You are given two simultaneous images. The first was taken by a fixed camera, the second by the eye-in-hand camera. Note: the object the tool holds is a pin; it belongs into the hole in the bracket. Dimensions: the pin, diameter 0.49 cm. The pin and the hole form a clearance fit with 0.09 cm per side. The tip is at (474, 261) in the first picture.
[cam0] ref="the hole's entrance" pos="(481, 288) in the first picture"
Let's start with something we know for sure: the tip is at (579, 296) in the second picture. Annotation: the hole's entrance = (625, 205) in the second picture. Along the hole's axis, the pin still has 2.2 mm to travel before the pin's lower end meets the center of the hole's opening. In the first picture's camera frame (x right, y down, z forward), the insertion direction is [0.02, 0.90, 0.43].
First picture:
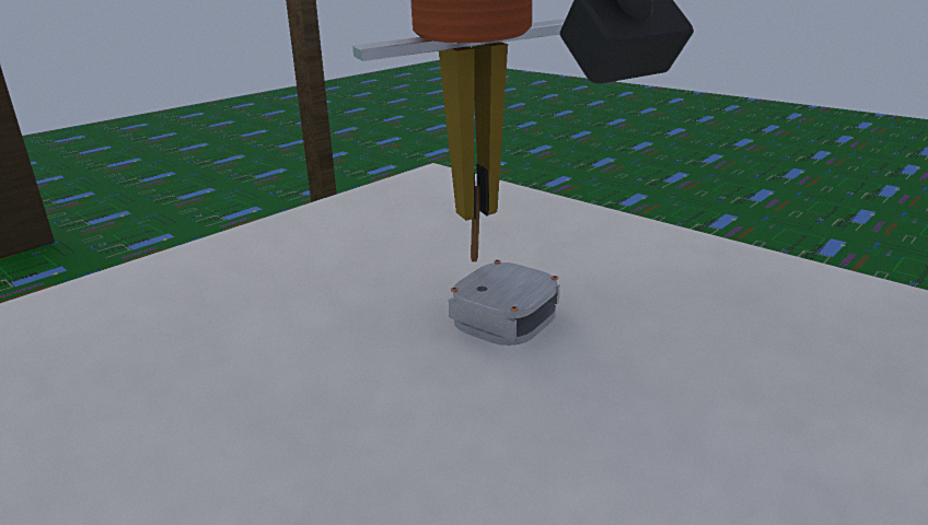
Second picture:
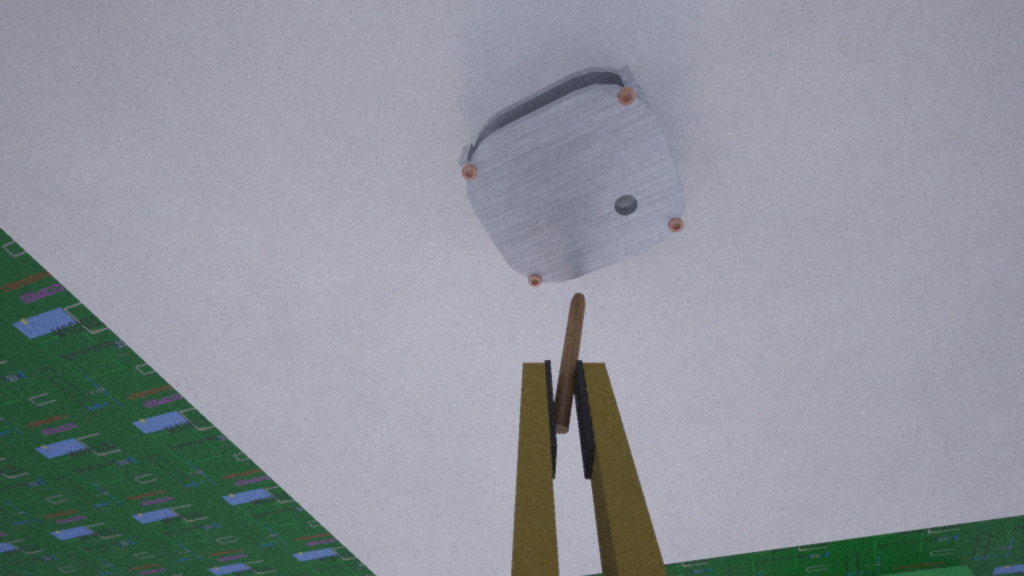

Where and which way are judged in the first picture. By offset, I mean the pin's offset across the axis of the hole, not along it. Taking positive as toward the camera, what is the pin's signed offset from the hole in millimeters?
-33 mm
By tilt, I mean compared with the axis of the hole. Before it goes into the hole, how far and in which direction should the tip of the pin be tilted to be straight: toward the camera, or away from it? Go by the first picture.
13° away from the camera
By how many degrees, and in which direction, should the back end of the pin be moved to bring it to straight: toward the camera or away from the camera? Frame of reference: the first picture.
13°, toward the camera
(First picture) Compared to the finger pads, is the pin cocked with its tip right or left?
Left
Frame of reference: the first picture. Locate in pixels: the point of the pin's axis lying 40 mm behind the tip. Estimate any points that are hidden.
(476, 198)
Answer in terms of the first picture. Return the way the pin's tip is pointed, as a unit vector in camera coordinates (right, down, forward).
[-0.03, 0.98, 0.21]
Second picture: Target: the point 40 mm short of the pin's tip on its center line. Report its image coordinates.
(563, 403)
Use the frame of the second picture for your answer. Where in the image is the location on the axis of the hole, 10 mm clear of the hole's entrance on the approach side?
(630, 222)
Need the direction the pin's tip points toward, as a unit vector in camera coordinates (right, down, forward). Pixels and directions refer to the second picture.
[0.19, -0.72, 0.67]
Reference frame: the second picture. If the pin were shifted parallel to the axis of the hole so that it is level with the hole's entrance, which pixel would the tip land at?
(578, 292)
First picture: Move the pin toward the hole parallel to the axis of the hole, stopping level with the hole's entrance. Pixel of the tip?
(474, 264)
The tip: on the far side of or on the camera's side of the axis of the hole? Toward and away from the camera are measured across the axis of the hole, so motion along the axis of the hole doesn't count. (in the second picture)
Far side
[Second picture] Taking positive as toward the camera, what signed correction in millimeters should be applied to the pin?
+28 mm
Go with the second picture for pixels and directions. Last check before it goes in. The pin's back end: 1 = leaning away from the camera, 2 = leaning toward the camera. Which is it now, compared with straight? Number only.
1
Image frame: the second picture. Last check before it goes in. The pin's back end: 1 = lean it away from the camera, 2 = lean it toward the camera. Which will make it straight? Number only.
2
